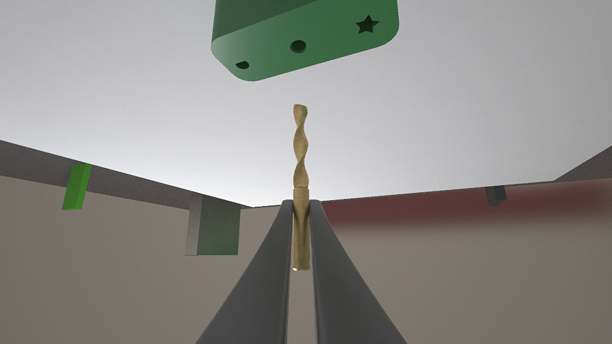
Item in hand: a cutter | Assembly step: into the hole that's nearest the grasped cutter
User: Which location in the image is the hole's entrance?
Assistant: (298, 46)

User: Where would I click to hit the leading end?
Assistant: (300, 106)

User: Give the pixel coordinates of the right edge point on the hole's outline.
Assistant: (306, 46)

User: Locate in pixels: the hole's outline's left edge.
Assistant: (291, 46)

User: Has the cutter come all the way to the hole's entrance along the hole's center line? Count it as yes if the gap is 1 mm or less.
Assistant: no

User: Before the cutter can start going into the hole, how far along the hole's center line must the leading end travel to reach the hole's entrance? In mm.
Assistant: 35.8 mm

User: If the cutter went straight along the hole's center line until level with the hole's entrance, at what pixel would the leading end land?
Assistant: (300, 46)

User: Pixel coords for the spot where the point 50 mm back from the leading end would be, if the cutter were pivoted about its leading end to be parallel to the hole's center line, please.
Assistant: (300, 207)

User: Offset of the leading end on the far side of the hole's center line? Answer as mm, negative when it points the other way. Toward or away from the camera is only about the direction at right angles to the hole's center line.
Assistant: -0.5

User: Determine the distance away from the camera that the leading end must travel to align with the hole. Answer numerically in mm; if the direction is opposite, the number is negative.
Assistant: +0.5

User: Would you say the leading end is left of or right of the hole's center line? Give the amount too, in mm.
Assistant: right, 0.8 mm

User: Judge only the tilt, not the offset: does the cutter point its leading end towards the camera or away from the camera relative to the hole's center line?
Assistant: away

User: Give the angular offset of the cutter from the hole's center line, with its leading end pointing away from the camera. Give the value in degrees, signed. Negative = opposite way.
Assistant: +2
